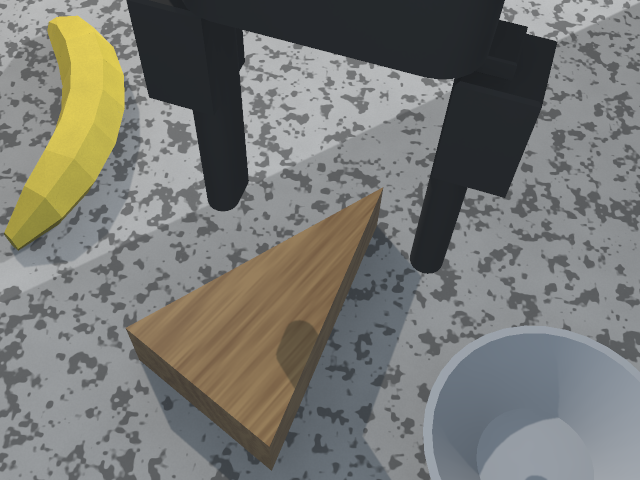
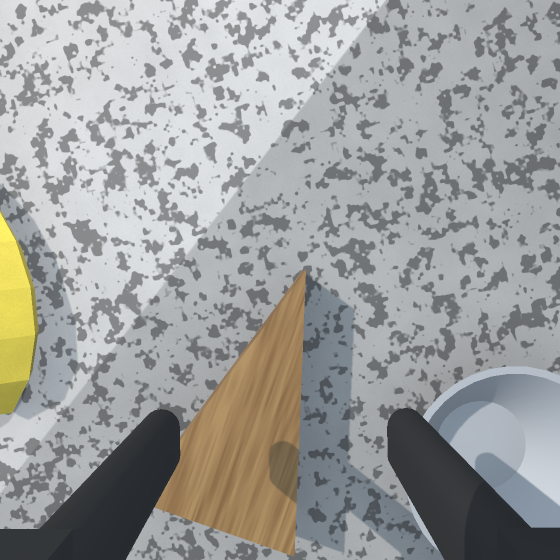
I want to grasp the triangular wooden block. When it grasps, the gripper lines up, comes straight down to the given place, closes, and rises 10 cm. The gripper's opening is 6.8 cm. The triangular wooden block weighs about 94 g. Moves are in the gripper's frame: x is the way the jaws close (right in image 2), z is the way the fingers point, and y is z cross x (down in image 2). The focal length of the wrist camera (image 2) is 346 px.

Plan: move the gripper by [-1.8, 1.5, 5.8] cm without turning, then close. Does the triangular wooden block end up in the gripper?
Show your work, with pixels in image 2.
Open fingertips: [179, 413] and [315, 413]
Their height above the table: 1.7 cm
Way in: clear.
The fingers overlap it by 1.5 cm from their tips.
Width at the pads: 5.4 cm
Once gripped, the pads press on it about 15° from head-on.
Weight: about 94 g
Center of mass: [248, 428], 0.8 cm horizontally from the middle of where it's gripped
The pads can hold that.
Answer: Yes.
